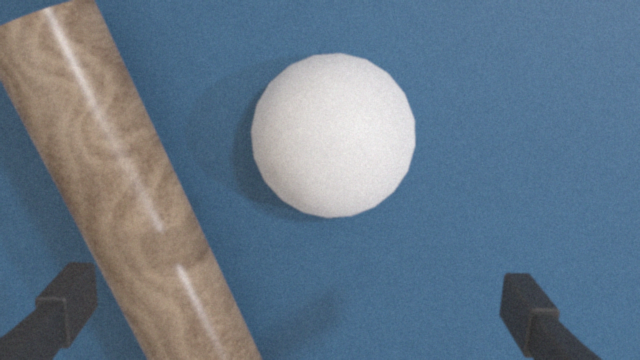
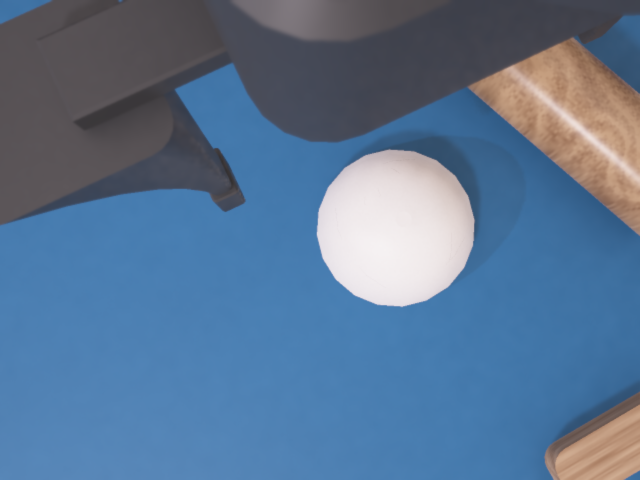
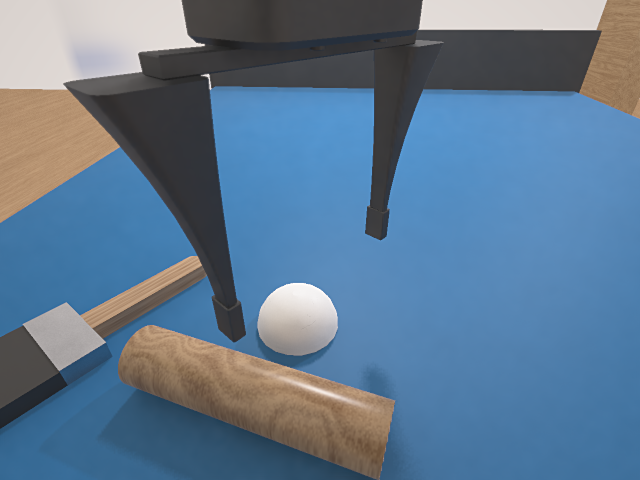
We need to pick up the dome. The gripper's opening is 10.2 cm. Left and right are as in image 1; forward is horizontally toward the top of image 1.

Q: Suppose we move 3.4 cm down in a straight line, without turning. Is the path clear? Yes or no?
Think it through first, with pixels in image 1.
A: Path of the gripper's tip: [300, 289] to [302, 240]
Height above the table: 6.2 cm to 2.8 cm
After 3.0 cm, a finger hits the wooden rod at [127, 247].
Answer: No
